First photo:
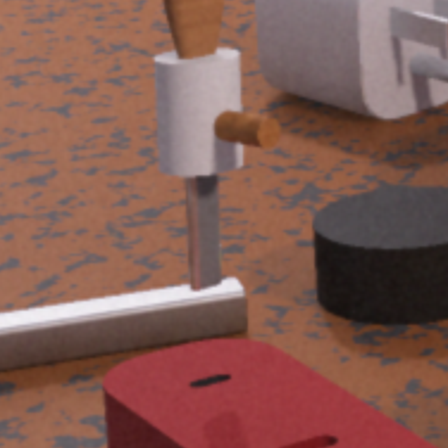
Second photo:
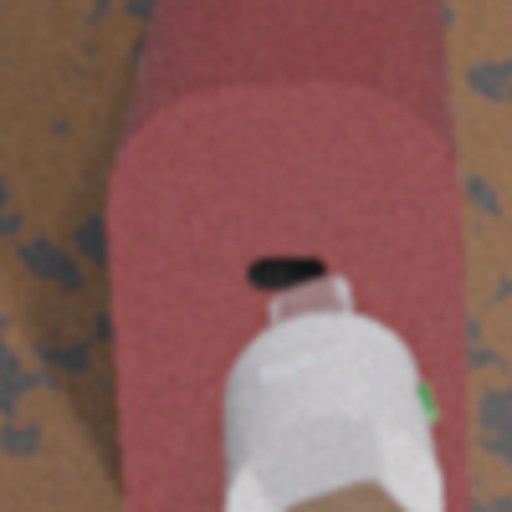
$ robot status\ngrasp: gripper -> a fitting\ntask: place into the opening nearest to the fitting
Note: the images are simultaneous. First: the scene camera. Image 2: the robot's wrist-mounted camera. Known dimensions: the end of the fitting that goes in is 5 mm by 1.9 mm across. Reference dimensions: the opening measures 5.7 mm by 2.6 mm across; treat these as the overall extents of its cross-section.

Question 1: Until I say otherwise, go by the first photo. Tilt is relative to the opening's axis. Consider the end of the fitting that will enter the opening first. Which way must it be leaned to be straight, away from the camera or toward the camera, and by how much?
Away from the camera, 5°
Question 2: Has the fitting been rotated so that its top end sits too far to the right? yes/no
yes
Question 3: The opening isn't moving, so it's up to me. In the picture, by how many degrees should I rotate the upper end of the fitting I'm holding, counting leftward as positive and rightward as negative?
2°
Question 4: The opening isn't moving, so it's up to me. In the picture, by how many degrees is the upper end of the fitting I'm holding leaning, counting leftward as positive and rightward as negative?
-2°
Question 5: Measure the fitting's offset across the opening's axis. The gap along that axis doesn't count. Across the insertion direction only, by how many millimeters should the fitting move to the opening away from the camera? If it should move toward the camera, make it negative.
-3.9 mm
